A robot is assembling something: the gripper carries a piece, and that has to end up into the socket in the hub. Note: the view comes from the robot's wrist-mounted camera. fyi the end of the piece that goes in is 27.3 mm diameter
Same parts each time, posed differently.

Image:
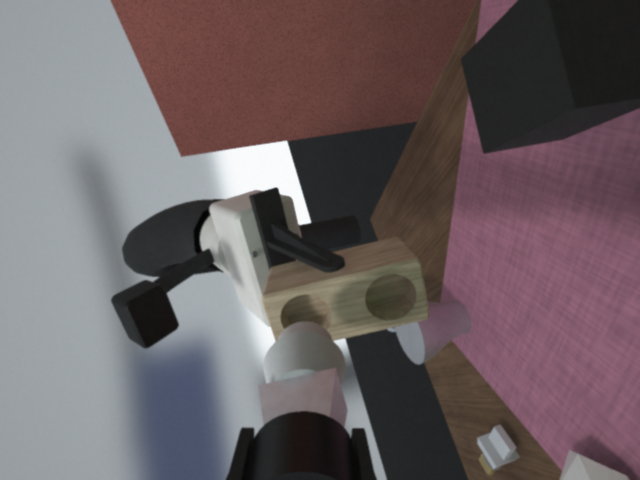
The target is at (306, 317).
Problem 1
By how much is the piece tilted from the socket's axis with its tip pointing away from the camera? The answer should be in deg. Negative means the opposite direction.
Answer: 0
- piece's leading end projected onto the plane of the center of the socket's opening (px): (305, 317)

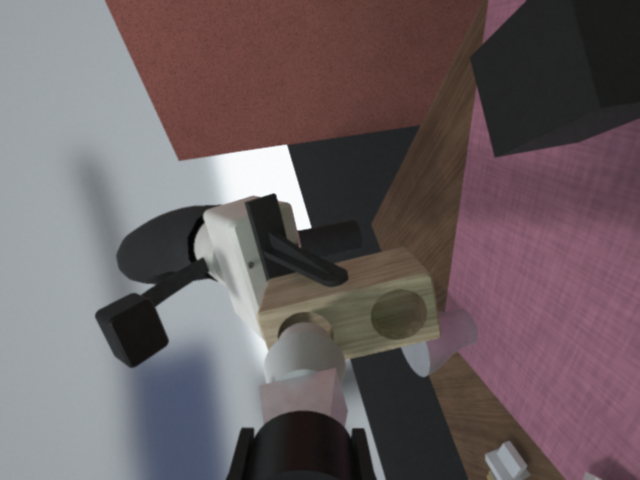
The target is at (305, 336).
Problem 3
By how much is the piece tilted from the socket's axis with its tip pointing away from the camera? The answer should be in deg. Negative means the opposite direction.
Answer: 0
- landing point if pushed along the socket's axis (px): (305, 336)

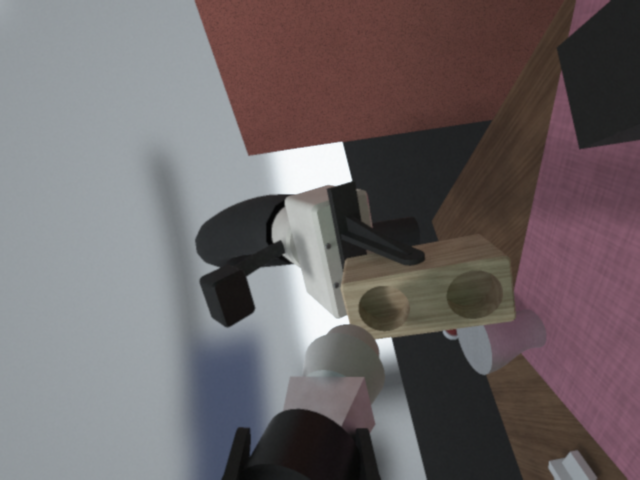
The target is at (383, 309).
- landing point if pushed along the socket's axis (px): (353, 314)

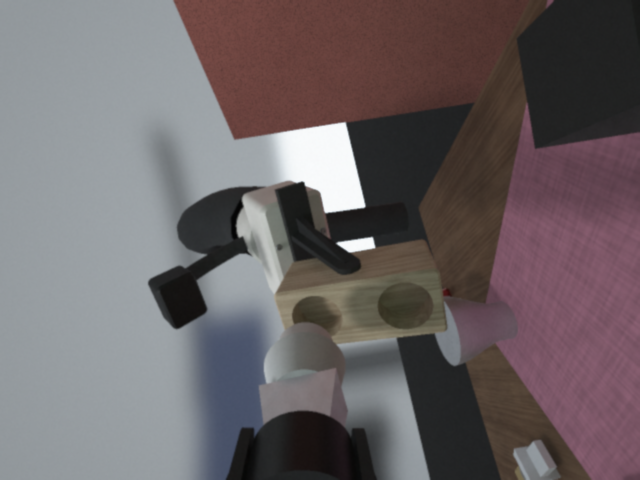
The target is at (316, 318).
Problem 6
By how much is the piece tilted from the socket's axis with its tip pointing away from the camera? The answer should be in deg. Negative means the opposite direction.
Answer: 6
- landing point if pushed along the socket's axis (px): (313, 316)
